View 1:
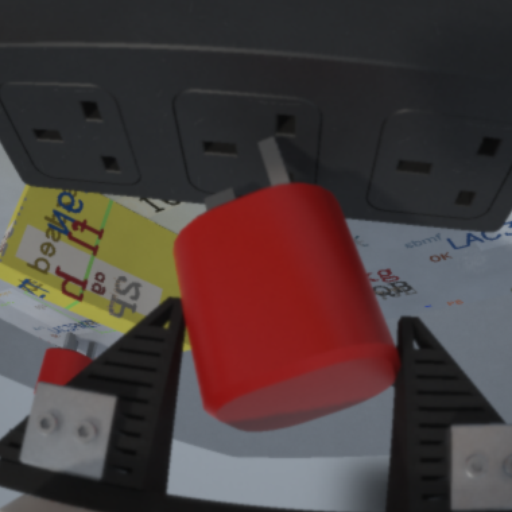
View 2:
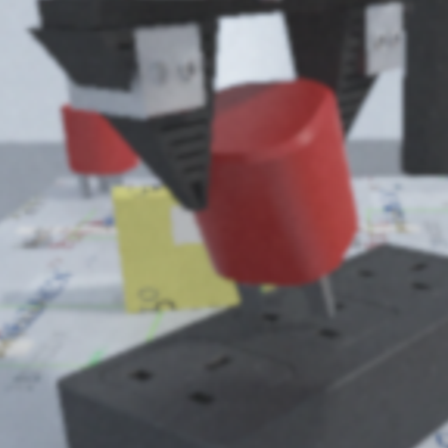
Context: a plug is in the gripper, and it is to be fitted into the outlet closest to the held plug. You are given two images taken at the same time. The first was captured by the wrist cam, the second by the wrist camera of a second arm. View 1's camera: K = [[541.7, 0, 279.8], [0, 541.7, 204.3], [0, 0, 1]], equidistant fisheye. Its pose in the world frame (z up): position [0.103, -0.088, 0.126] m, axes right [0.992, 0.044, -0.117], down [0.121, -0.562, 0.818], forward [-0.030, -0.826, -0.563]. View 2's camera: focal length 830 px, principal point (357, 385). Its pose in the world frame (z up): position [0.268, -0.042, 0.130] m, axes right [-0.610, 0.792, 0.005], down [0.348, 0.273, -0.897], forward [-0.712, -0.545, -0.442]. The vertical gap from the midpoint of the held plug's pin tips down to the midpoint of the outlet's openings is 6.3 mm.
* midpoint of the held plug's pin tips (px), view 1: (246, 185)
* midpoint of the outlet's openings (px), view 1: (248, 151)
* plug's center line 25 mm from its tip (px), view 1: (270, 265)
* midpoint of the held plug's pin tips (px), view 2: (300, 291)
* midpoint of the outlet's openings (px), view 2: (317, 314)
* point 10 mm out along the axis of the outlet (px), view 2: (316, 283)
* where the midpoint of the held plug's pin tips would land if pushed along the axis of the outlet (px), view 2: (300, 310)
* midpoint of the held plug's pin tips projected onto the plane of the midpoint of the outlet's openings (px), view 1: (250, 166)
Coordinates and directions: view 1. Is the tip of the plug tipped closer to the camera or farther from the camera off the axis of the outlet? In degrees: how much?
6 deg farther
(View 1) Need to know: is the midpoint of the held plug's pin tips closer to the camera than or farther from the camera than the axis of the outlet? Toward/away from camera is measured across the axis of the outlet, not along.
farther
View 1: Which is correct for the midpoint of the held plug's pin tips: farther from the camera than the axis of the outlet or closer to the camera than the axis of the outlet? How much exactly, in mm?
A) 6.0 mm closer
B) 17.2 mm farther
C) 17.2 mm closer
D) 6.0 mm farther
D
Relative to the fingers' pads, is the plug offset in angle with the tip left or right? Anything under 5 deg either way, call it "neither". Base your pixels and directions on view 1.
left
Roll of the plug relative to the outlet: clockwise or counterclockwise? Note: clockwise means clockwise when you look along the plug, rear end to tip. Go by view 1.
counterclockwise
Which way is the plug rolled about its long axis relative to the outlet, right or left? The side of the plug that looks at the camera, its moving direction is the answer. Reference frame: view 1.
left
